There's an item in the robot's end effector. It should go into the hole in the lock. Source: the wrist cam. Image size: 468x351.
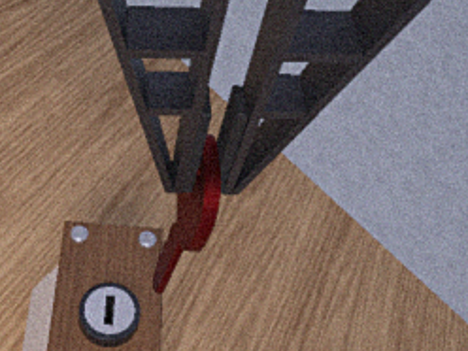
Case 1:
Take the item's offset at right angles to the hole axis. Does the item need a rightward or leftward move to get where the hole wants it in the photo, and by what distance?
Leftward, 11.7 mm
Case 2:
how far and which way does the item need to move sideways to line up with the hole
11.7 mm left
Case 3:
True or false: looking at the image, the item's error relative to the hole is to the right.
True
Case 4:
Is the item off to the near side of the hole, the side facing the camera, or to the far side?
far
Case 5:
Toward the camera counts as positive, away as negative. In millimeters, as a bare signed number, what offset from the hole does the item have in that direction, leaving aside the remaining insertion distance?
-3.2
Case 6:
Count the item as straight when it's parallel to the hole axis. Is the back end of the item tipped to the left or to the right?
right
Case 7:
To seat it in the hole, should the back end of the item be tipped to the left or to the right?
left
